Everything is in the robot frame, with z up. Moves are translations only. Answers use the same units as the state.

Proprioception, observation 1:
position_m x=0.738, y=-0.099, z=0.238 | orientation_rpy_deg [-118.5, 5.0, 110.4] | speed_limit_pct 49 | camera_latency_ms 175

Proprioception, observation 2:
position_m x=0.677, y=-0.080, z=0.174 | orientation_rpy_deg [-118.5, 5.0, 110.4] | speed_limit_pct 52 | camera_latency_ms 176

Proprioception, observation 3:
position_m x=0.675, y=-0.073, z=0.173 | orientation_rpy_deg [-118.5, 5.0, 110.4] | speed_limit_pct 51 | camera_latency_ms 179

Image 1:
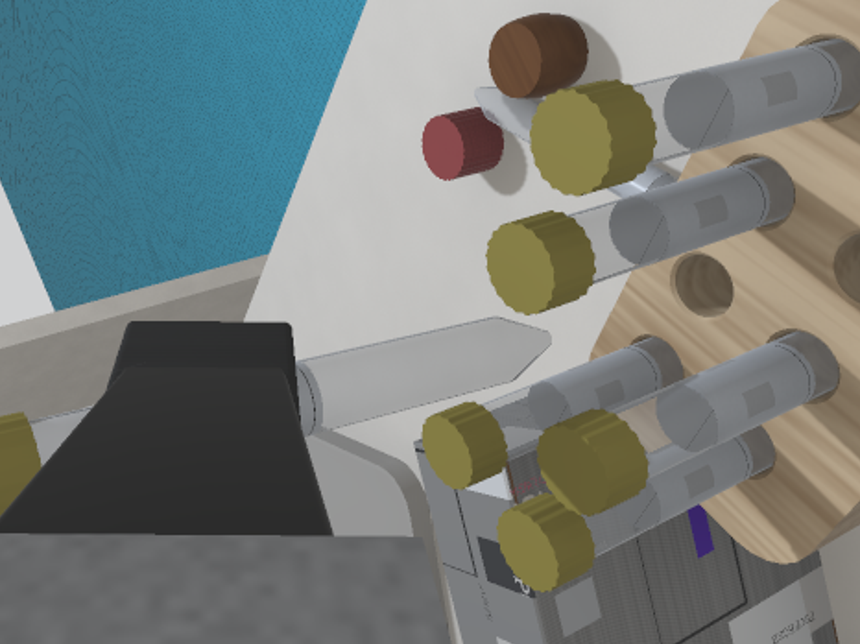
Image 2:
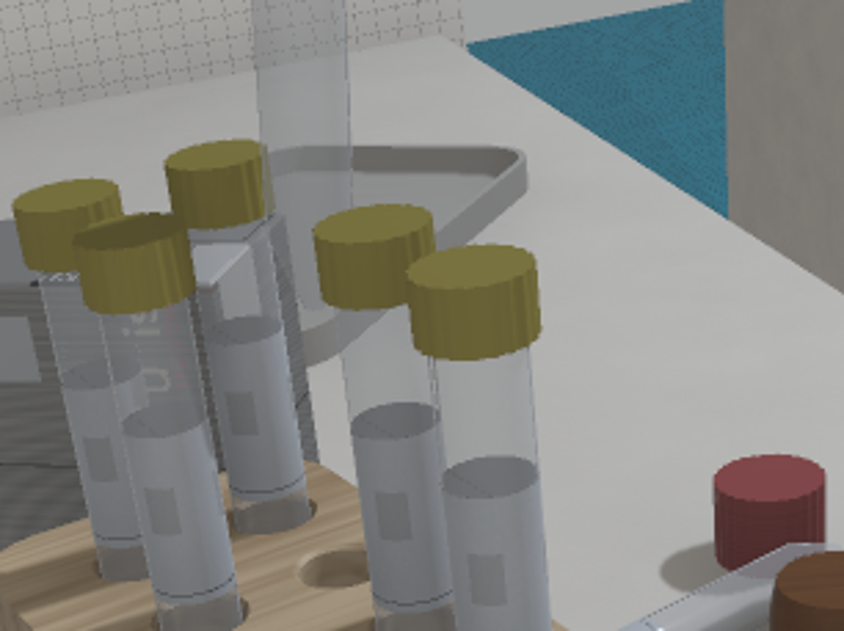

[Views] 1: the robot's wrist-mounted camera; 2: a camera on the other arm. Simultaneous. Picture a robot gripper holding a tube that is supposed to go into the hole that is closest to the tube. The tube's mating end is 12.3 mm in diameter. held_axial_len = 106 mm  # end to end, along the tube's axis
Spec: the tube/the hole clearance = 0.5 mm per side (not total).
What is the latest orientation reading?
[-118.5, 5.0, 110.4]
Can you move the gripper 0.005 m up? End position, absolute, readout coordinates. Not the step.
x=0.675, y=-0.073, z=0.178
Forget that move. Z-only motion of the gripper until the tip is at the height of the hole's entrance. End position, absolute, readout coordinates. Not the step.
x=0.675, y=-0.073, z=0.132
